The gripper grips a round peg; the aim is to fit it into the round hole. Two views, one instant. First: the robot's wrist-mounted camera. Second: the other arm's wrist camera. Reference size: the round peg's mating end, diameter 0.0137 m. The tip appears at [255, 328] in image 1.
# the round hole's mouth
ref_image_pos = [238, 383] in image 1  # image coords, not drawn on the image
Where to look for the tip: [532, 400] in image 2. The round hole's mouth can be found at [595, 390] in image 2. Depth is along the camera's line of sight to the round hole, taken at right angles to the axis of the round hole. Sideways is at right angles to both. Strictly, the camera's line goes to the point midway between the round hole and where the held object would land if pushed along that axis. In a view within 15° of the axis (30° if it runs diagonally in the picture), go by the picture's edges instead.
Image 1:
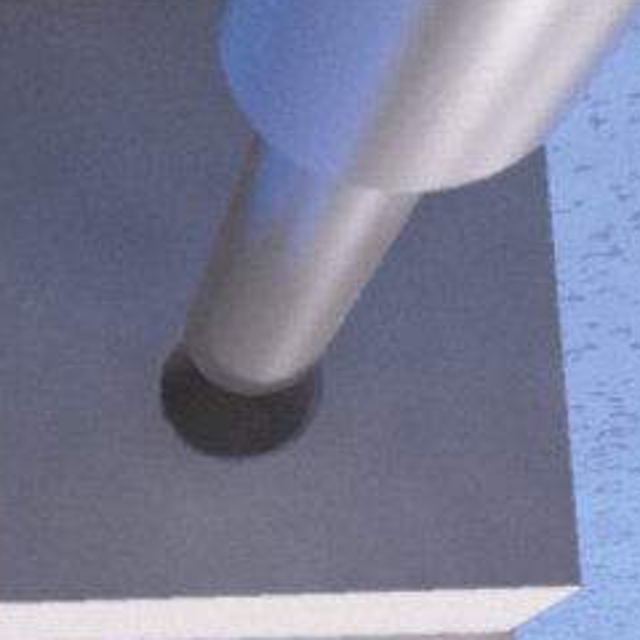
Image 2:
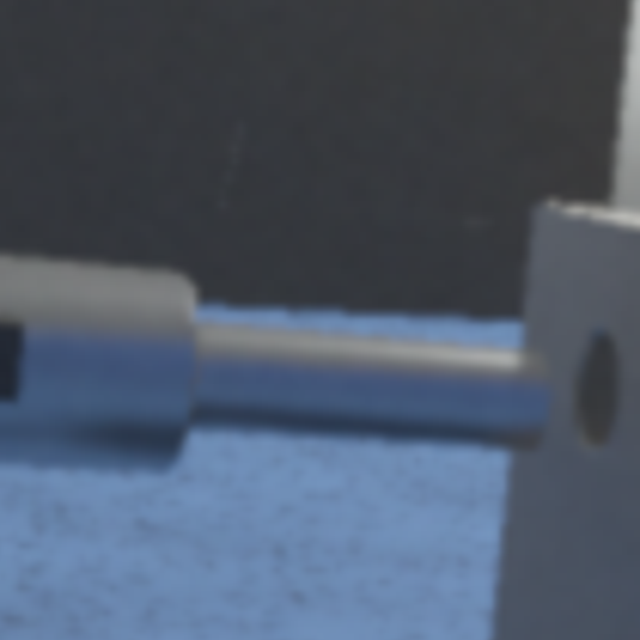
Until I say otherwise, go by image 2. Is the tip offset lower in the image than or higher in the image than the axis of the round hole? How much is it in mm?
2.0 mm lower

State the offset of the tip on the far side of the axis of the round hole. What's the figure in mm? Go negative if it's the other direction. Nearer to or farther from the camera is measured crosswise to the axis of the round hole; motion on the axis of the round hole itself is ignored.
0.2

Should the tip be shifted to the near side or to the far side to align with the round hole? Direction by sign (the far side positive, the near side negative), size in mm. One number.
-0.2

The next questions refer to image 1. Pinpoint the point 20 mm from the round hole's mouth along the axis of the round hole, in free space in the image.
[285, 291]

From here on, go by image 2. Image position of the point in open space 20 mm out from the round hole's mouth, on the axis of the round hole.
[447, 378]

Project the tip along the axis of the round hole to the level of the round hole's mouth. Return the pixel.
[594, 405]

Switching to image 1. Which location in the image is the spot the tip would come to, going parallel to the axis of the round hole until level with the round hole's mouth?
[236, 365]

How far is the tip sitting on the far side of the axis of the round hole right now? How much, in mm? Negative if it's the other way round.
1.7
